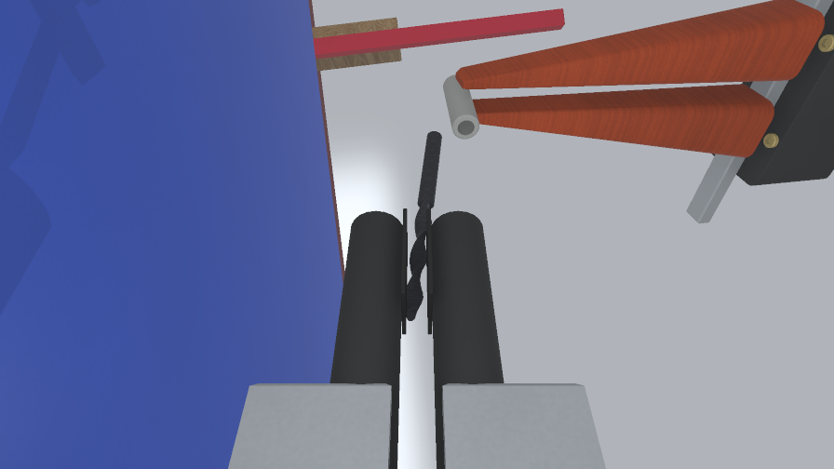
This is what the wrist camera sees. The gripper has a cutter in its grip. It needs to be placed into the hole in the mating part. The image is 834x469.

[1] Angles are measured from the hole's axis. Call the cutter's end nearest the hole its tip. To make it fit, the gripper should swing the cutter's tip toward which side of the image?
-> Left
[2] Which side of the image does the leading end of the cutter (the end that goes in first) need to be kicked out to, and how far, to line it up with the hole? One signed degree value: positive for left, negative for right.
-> 11.8°
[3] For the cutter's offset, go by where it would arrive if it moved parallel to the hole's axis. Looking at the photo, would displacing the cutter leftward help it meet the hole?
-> No
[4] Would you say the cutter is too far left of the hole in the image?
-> Yes
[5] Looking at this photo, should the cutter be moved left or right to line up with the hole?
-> It should be moved right.
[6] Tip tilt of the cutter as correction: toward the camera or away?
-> As correction, the tip should be tilted 7.8° away from the camera.
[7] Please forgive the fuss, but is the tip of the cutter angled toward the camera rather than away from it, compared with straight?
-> Yes
